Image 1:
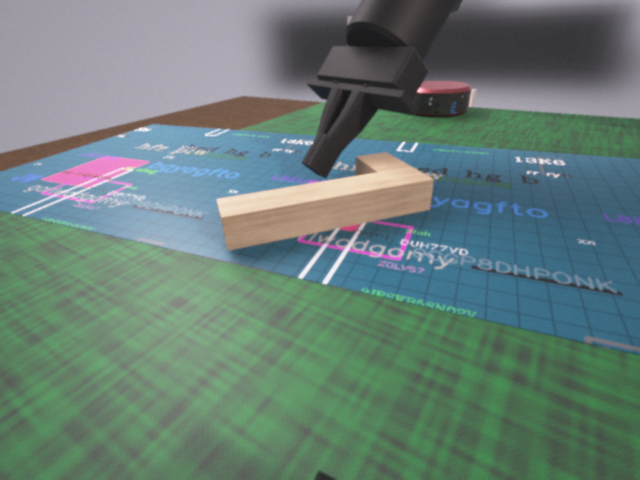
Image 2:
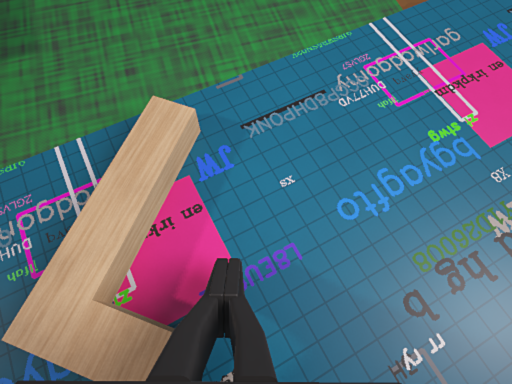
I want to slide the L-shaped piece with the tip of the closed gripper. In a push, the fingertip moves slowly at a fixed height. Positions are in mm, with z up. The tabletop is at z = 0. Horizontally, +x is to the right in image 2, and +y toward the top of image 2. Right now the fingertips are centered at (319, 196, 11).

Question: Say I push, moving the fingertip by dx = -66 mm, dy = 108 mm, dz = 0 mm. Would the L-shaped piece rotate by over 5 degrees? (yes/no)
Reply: yes

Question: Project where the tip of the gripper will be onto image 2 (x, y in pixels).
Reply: (128, 98)

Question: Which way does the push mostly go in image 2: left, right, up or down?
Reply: up
